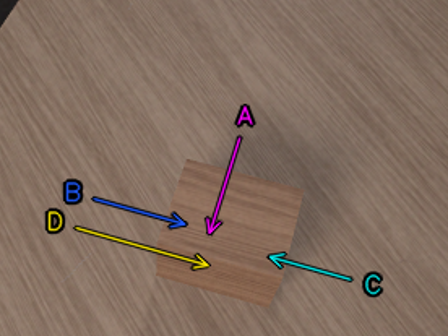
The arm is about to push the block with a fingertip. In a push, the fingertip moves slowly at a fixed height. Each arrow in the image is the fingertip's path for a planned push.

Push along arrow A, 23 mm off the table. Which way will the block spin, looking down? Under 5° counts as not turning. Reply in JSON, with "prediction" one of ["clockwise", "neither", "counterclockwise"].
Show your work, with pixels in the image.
The push goes from (239, 137) to (209, 233).
In the image, it goes mostly down.
The center of mass is at (227, 234). Projected to the push's height, it's at (230, 222).
The push's line passes left of the center of mass.
Pushing down, left of the center of mass, turns it counterclockwise.
Answer: {"prediction": "counterclockwise"}
